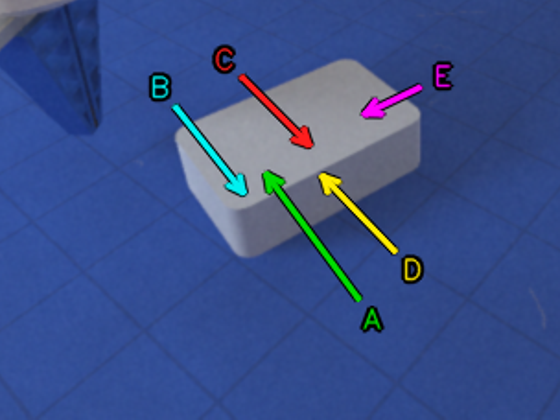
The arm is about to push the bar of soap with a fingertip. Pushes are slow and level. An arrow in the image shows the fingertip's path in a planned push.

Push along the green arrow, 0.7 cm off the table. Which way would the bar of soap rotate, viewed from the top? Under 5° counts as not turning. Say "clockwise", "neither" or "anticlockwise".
clockwise
